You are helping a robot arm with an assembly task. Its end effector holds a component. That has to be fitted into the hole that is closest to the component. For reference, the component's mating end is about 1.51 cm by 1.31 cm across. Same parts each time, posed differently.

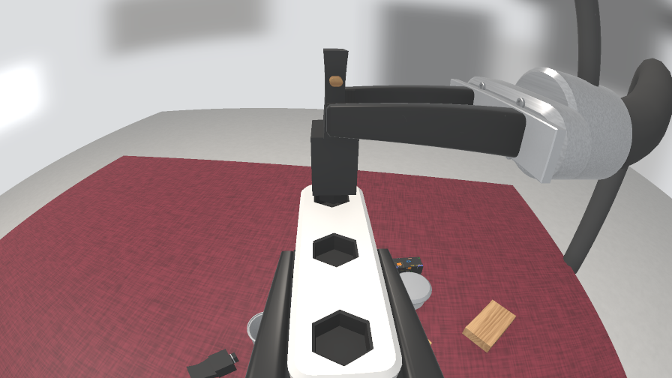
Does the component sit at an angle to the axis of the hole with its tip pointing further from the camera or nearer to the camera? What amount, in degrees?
0°
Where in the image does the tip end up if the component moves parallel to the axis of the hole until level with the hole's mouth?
(332, 196)

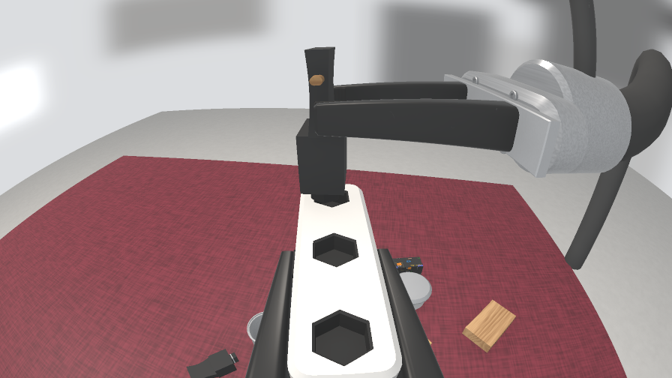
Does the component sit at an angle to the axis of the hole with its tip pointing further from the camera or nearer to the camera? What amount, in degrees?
0°
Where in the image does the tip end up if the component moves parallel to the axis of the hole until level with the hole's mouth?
(325, 196)

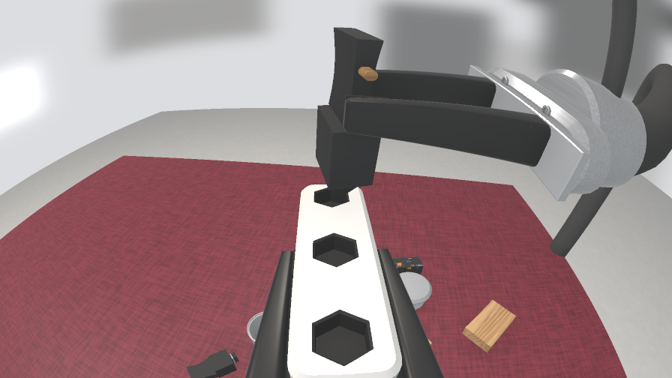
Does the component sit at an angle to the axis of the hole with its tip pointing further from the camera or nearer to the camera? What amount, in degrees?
further, 9°
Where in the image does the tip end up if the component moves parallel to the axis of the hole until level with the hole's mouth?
(340, 198)

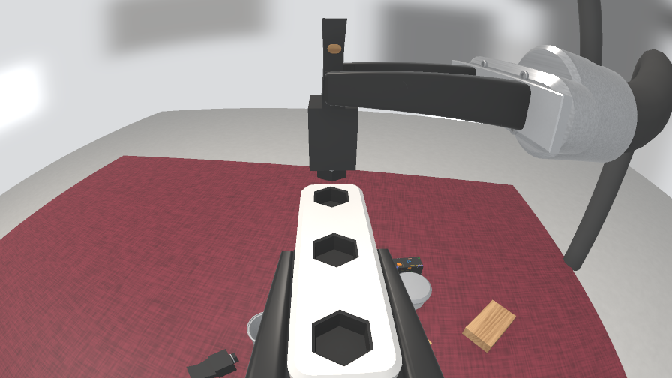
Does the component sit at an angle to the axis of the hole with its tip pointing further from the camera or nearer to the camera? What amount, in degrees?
0°
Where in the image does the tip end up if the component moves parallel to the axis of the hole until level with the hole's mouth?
(331, 196)

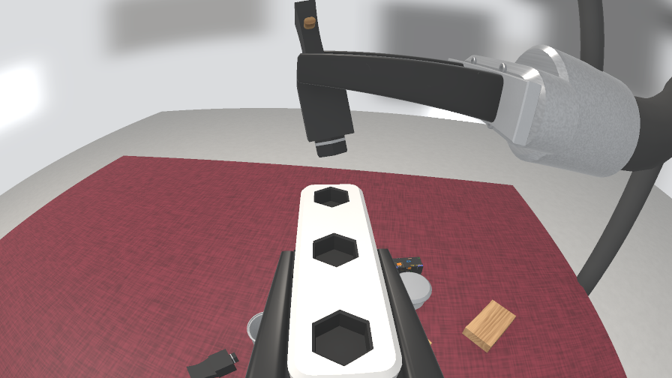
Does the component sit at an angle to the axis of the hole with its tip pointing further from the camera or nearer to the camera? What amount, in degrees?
nearer, 16°
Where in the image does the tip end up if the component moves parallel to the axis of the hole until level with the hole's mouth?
(331, 194)
